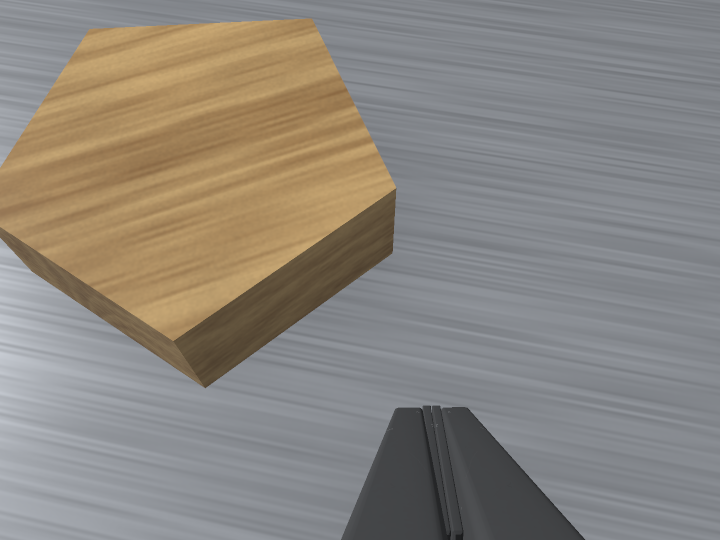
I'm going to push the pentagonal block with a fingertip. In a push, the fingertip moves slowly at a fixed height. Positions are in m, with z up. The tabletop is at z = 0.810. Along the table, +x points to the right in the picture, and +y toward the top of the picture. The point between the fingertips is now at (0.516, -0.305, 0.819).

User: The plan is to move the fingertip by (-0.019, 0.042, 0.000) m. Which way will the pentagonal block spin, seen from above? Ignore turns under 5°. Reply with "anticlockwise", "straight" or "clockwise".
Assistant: anticlockwise

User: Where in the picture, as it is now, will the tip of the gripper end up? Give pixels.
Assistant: (319, 229)

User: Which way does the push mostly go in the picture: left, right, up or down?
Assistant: up
